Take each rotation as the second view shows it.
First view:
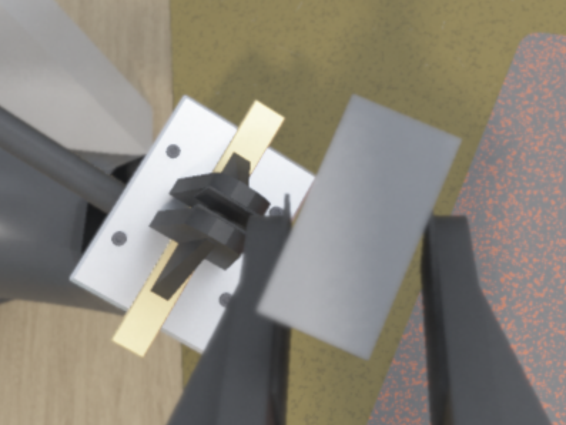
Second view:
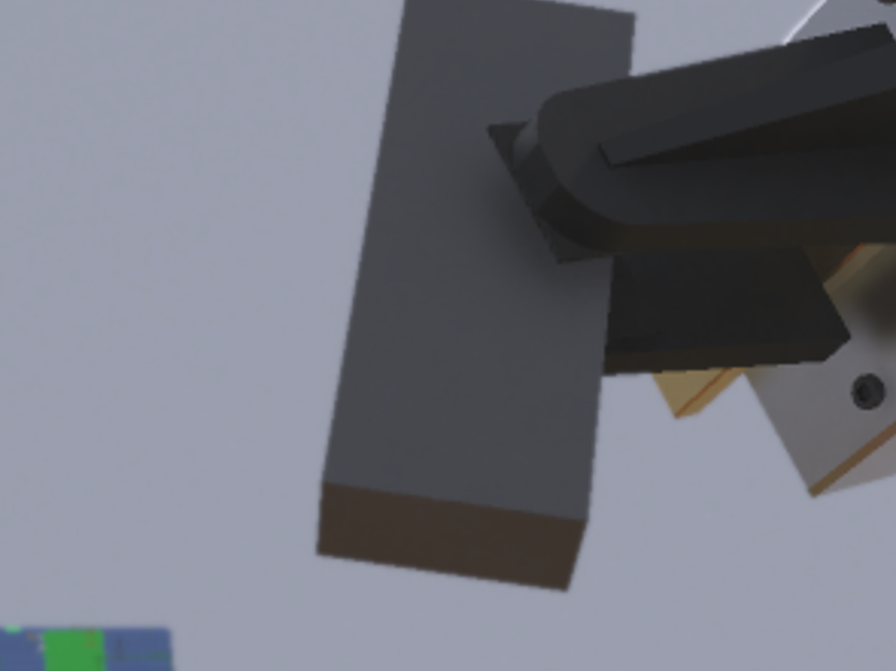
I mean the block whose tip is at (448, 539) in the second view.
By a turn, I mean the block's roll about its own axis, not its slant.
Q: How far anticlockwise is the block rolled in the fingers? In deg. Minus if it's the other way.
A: +24
